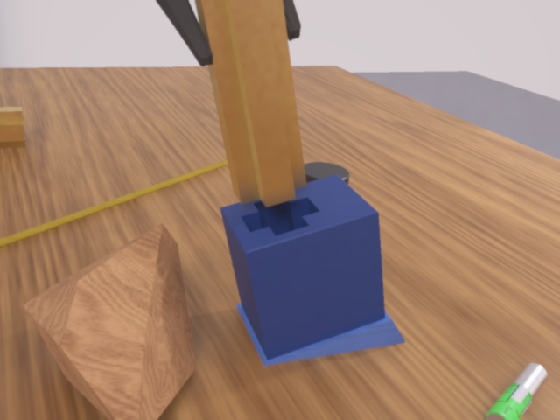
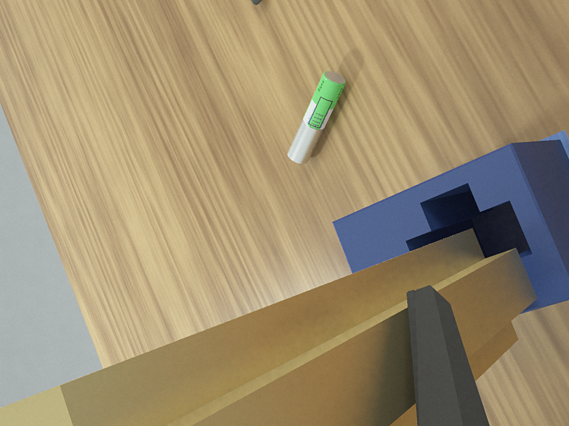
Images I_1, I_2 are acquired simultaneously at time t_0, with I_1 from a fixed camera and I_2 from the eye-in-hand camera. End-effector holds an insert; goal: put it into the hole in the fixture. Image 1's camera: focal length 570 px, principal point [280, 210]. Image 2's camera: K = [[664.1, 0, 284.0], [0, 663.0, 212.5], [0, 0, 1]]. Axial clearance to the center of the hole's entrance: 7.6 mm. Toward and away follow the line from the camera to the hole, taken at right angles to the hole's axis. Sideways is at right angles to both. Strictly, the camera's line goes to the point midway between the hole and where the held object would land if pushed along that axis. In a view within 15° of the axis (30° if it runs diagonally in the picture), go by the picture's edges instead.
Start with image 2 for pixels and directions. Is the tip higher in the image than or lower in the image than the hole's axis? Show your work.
Tip at [471, 290], hole at [465, 247]
Gap along the axis ≈ 7.6 mm
Pushed straight in, it lands at [480, 285]
Its miss has a component of 40.7 px down in the image
Scale that way ≈ 3.69 px/mm
Offset = 40.7 / 3.69 = 11.0 mm
Final answer: Lower
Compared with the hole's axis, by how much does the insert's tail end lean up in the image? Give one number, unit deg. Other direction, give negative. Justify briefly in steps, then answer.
Tip at [471, 290]
50 mm back along its center line: [391, 340]
If it were straight, that would be at [391, 340]
The difference has a component of 0.0 px down in the image
At about 5.03 px/mm, that's 0.0 / 5.03 = 0.0 mm
Its tail end leans asin(0.0 / 50) = 0° that way
Final answer: 0
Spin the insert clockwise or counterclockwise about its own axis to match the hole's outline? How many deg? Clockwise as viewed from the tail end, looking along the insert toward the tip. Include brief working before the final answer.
Across its tip, its midline runs from [449, 236] to [494, 345]
Matched to the hole, that would run from [449, 236] to [494, 345]
So it's rolled about 0°
Final answer: 0 deg
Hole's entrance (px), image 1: [279, 213]
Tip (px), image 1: [269, 188]
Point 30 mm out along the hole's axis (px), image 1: [269, 152]
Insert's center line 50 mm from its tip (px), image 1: [251, 81]
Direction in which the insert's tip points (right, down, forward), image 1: [0.14, 0.86, 0.49]
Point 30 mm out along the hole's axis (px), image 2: [423, 265]
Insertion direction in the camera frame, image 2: [0.56, -0.11, 0.82]
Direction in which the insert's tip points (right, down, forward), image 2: [0.56, -0.11, 0.82]
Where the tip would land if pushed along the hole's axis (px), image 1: [272, 203]
